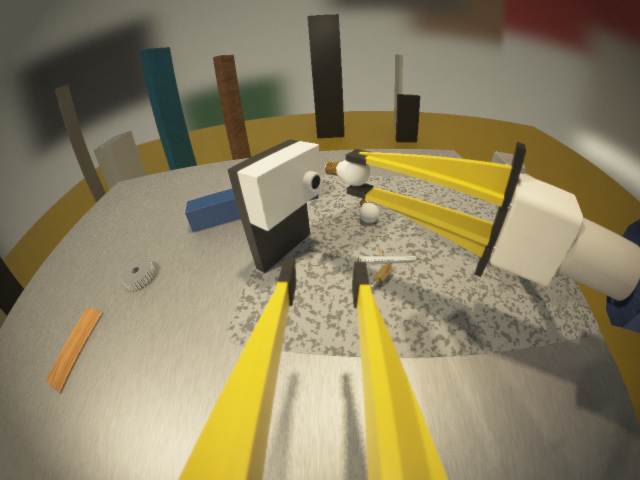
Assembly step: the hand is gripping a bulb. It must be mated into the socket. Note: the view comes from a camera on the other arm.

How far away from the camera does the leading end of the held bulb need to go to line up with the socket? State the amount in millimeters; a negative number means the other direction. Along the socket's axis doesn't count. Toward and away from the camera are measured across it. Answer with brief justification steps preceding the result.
Leading end at (327, 167), socket at (315, 182)
Gap along the axis ≈ 10.0 mm
Pushed straight in, it lands at (318, 165)
Its miss has a component of 1.7 px towards the camera
Scale that way ≈ 0.65 px/mm
Offset = 1.7 / 0.65 = 2.6 mm
So: 2.6
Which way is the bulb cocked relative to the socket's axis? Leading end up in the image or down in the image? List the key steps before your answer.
Leading end at (327, 167)
30 mm back along its center line: (360, 172)
If it were straight, that would be at (358, 174)
The difference has a component of 3.5 px up in the image
At about 1.22 px/mm, that's 3.5 / 1.22 = 2.9 mm
Its tail end leans asin(2.9 / 30) = 6° that way, so its leading end points down in the image
So: down
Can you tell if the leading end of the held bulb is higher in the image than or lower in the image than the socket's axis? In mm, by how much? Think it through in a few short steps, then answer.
Leading end at (327, 167), socket at (315, 182)
Gap along the axis ≈ 10.0 mm
Pushed straight in, it lands at (318, 165)
Its miss has a component of 16.9 px up in the image
Scale that way ≈ 1.12 px/mm
Offset = 16.9 / 1.12 = 15.1 mm
So: higher, 15.1 mm
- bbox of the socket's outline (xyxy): [311, 175, 320, 189]
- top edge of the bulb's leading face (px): (328, 161)
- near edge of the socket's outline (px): (311, 181)
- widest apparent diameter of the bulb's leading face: 13 px
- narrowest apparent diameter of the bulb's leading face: 6 px
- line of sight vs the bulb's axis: 62 deg
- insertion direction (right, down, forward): [-0.81, -0.34, 0.48]
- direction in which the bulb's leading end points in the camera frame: [-0.87, -0.24, 0.43]
